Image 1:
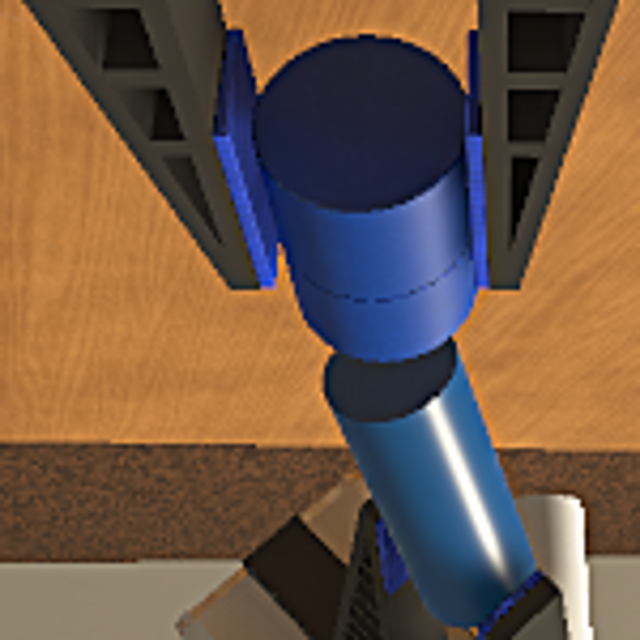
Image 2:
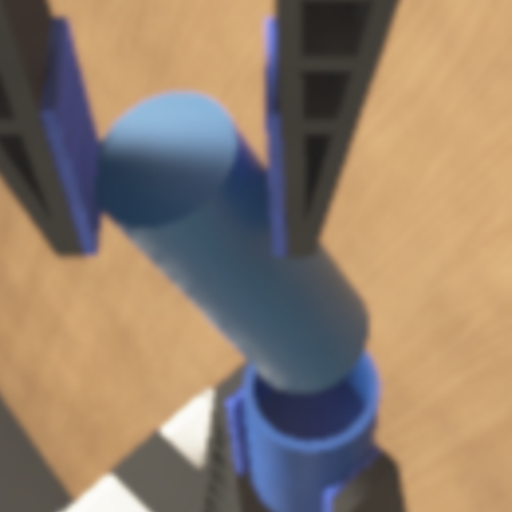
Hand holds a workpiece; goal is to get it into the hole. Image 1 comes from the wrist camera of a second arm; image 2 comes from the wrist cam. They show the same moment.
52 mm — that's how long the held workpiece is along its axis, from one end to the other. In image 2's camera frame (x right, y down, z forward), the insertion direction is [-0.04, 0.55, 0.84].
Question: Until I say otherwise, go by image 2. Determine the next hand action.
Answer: Swing the workpiece's rear end 19.7 deg to the right, pivoting on its tip. Shift the workpiece 2 mm away from the viewer. Then slide it straight in.

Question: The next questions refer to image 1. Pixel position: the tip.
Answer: [389, 367]

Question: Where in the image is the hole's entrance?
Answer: [387, 279]

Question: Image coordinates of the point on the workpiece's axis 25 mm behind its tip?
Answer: [435, 475]

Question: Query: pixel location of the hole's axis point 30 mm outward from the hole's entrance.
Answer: [404, 380]

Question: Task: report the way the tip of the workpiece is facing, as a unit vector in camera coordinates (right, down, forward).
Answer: [-0.18, -0.71, -0.68]

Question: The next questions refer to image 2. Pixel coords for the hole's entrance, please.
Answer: [311, 386]

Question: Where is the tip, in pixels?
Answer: [310, 333]

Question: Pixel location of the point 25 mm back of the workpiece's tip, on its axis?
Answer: [247, 259]

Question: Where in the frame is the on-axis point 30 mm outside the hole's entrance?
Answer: [310, 299]

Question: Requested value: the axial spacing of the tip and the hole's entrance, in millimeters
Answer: 23

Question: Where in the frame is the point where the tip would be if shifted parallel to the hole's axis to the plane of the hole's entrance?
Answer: [312, 397]

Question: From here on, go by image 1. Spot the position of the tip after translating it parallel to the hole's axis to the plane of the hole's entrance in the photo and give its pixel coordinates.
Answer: [375, 288]
